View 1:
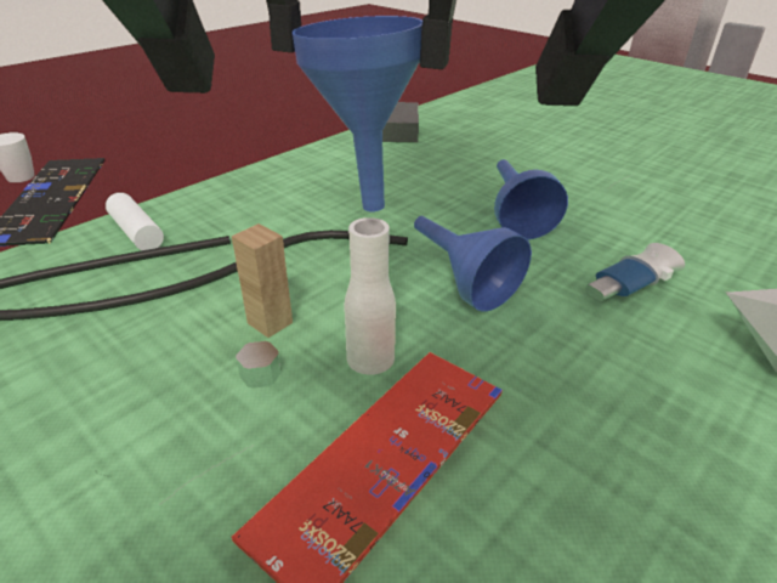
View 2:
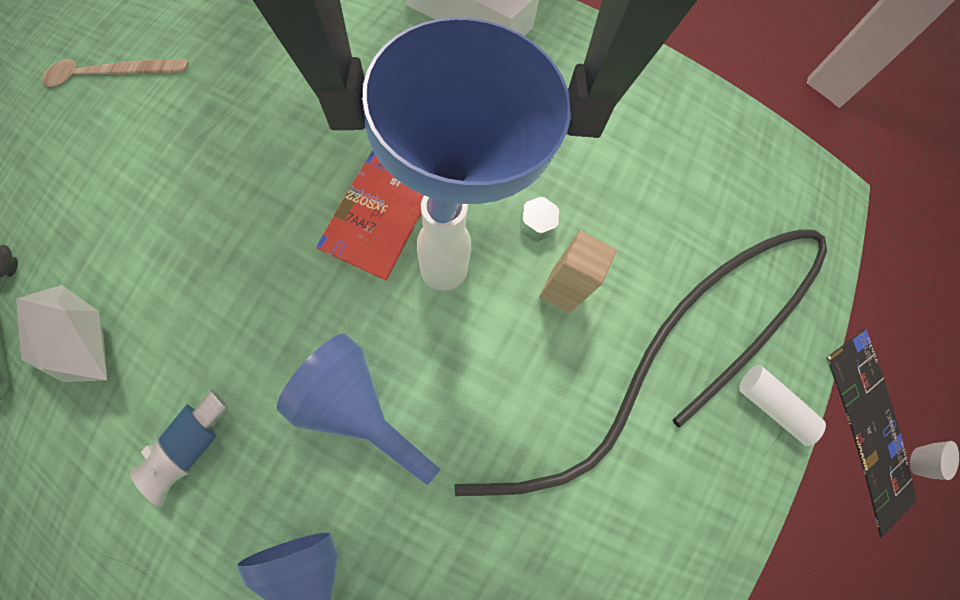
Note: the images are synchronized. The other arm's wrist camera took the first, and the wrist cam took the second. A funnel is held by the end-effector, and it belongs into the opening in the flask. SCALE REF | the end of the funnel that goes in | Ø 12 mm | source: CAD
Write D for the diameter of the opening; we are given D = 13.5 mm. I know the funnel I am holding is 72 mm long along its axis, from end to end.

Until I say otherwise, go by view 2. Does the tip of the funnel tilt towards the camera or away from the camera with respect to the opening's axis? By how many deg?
2° away
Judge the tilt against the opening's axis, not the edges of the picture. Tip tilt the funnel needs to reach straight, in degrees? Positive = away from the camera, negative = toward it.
-2°
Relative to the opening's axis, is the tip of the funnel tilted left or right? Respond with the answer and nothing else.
left
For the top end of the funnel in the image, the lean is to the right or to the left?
right
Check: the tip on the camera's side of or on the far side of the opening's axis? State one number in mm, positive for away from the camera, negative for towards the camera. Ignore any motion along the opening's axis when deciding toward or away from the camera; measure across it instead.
-5.4
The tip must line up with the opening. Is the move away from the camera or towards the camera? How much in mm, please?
5.4 mm away
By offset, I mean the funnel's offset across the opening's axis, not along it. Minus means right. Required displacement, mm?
-0.7 mm
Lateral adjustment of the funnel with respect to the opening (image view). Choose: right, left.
Right
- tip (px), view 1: (373, 206)
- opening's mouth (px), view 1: (369, 227)
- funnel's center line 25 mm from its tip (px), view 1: (368, 151)
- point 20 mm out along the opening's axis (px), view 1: (368, 185)
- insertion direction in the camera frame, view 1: [-0.01, 0.80, 0.59]
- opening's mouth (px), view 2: (444, 205)
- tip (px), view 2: (442, 210)
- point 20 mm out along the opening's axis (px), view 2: (444, 181)
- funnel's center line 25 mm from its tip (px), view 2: (449, 180)
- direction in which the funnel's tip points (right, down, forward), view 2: [-0.15, 0.22, 0.97]
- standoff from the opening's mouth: 7.3 mm
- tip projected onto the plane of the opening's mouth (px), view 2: (442, 218)
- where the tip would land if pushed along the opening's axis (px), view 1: (373, 221)
